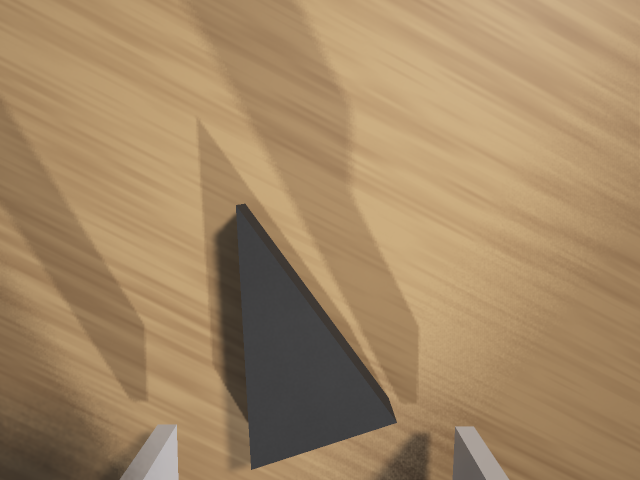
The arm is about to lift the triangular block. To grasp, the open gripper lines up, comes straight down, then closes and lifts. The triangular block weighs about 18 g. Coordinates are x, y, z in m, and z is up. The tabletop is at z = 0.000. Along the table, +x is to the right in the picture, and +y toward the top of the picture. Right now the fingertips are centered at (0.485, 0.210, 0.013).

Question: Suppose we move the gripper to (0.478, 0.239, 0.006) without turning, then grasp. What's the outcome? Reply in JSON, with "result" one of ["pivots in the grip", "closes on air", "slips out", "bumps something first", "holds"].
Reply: {"result": "holds"}
